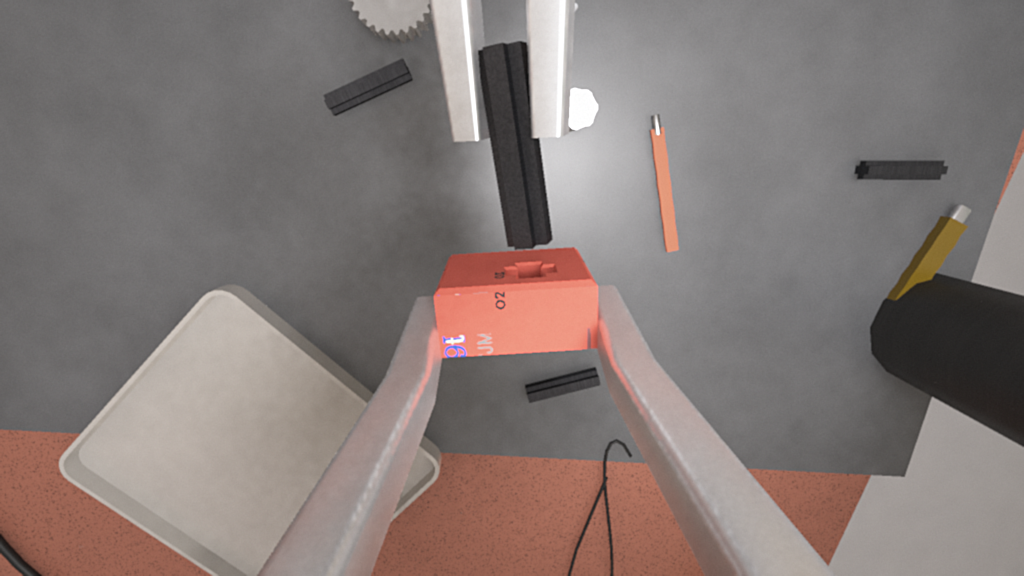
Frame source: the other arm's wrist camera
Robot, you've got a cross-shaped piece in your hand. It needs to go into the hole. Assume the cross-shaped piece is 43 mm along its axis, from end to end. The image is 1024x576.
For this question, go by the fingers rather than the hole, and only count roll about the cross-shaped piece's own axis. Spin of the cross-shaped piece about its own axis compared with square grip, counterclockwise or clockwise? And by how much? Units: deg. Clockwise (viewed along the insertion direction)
clockwise, 5°

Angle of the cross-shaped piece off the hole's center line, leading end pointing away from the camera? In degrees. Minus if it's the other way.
0

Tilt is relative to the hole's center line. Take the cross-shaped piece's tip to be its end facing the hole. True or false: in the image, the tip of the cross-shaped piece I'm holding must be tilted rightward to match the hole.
False

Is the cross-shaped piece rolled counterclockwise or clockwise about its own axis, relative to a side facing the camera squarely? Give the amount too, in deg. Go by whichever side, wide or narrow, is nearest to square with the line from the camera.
clockwise, 20°

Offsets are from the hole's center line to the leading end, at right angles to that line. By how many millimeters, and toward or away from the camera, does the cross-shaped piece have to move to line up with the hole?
5.2 mm toward the camera.

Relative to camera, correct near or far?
Near

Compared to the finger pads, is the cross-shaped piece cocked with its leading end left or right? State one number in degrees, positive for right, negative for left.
+5

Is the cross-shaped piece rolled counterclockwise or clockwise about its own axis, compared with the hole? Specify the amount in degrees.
clockwise, 21°

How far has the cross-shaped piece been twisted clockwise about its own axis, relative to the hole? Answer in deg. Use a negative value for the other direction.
+21

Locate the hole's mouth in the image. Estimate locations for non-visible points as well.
(529, 269)

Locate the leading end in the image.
(530, 243)

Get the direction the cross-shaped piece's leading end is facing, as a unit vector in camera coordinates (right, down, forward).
[0.15, 0.93, 0.33]

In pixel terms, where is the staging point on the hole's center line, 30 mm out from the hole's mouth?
(523, 136)

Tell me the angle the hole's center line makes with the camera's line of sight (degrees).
73°

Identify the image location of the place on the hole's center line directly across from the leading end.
(528, 248)

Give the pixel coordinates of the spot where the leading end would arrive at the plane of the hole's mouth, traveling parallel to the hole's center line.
(531, 263)
